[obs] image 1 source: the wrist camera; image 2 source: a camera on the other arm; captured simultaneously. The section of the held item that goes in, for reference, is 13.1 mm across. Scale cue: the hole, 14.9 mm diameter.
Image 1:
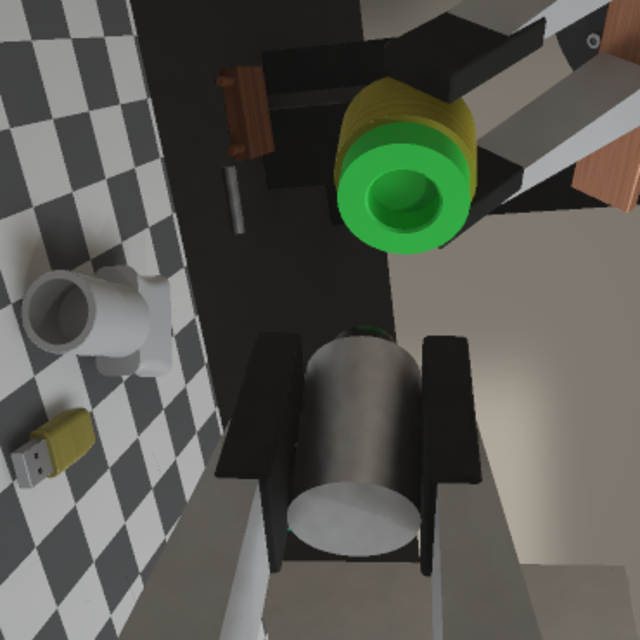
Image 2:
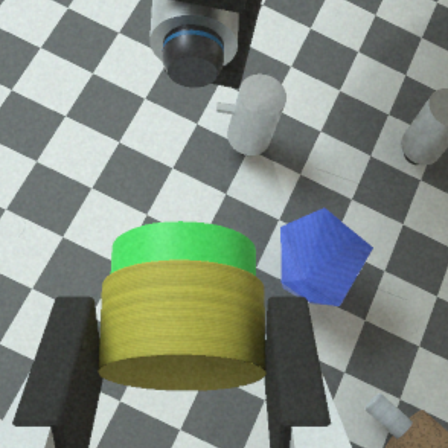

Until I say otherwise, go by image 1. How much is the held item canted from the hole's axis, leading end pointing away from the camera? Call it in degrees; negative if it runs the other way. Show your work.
Leading end at [365, 348]
30 mm back along its center line: [355, 495]
If it were straight, that would be at [349, 499]
The difference has a component of 4.3 px closer to the camera
At about 3.74 px/mm, that's 4.3 / 3.74 = 1.1 mm
Its tail end leans asin(1.1 / 30) = 2° that way, so its leading end points farther from the camera
So: +2
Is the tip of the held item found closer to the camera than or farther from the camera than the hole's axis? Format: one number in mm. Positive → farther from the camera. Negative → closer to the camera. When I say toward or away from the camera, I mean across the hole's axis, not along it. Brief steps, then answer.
Image 1: leading end at [365, 348], hole at [403, 202]
Image 2: leading end at [192, 72], hole at [184, 252]
Let g be the gap along the axis, d the offset away from image 1's camera, and s the offset to the right in image 1
s ≈ -4.6 mm
In image 1 it looks 24.6 mm out along the axis: 0.59 g + 0.81 d + 0.02 s = 24.6
In image 2 it looks 37.7 mm out along the axis: 0.92 g - 0.05 d + 0.38 s = 37.7
Solving: g = 42.8 mm, d = -0.7 mm
So: -0.7
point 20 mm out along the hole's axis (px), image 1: [398, 266]
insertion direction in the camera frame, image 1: [0.05, -0.76, 0.65]
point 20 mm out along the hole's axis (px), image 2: [185, 157]
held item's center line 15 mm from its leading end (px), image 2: [195, 11]
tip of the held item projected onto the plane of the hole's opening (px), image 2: [190, 261]
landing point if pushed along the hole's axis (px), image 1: [381, 197]
